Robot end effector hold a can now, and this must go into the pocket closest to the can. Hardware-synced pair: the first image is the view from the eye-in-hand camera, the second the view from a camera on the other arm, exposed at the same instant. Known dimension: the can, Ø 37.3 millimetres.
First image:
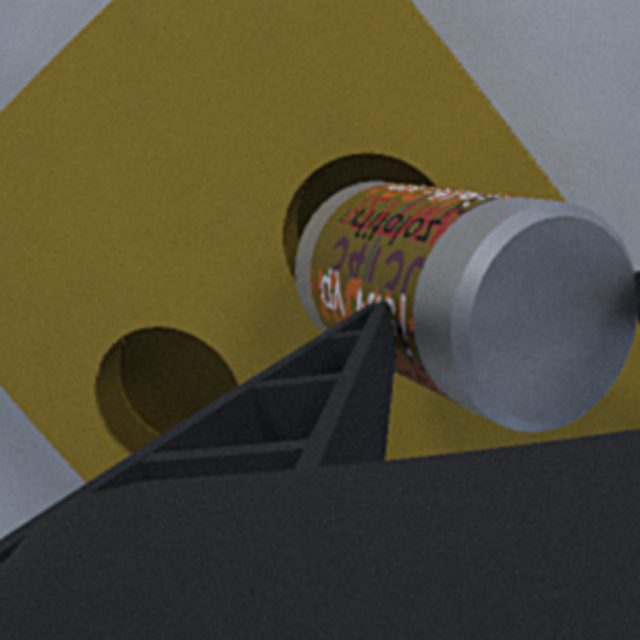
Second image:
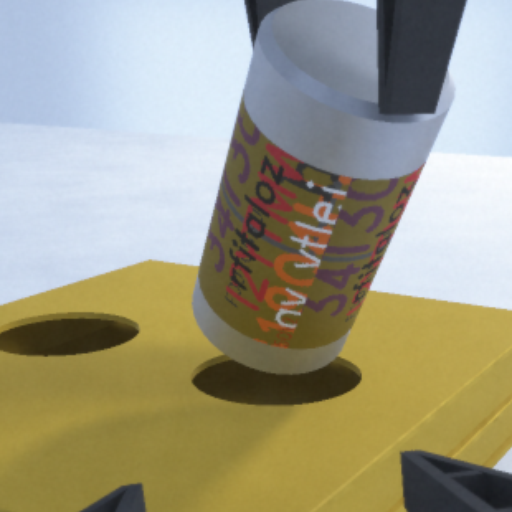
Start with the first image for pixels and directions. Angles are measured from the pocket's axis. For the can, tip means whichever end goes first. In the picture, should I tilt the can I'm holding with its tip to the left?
No
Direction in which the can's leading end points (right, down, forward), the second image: [-0.26, 0.60, 0.76]
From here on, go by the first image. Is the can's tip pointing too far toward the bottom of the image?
Yes
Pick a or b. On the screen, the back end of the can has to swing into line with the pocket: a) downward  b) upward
a
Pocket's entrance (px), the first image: (368, 240)
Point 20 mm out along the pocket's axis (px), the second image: (275, 294)
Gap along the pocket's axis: 14.6 mm
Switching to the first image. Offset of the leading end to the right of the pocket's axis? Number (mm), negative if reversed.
1.9
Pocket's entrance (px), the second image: (276, 374)
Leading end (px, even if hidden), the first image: (370, 265)
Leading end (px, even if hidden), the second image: (268, 319)
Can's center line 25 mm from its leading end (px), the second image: (296, 238)
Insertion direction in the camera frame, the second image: [0.00, 0.91, 0.40]
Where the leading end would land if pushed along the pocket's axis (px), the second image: (269, 378)
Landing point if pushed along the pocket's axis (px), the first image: (376, 250)
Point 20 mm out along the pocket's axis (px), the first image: (358, 259)
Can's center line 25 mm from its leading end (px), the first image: (424, 281)
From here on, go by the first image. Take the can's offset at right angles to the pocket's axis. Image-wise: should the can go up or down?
Up
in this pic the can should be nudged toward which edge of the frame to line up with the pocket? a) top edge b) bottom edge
a
